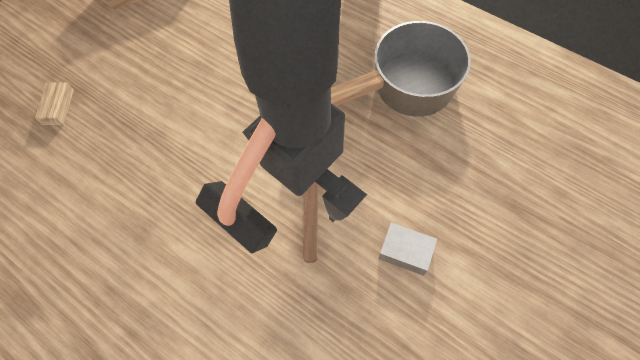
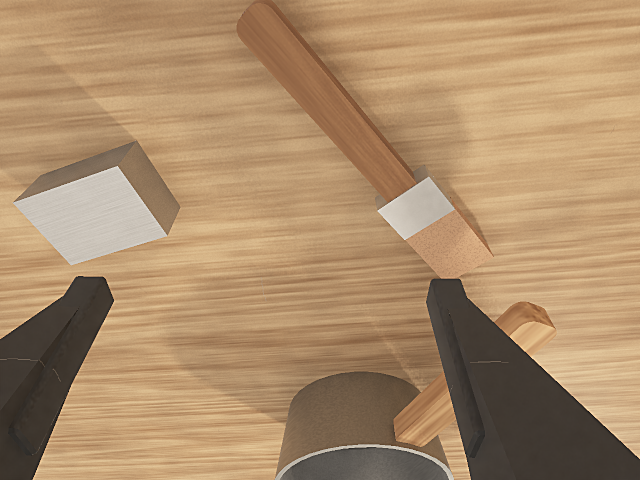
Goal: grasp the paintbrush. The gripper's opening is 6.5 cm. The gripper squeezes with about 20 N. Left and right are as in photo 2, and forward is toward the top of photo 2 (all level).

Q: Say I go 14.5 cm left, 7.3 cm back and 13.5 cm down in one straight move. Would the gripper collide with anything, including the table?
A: Yes.
